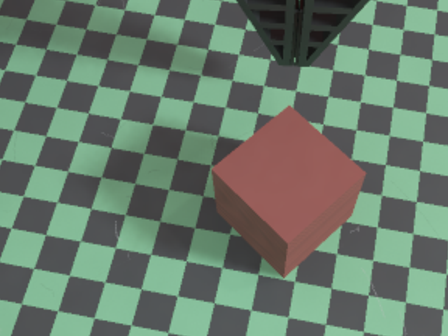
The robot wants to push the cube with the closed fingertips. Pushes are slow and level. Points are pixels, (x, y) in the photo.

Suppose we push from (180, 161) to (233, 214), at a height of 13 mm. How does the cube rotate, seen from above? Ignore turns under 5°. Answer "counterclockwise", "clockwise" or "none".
counterclockwise
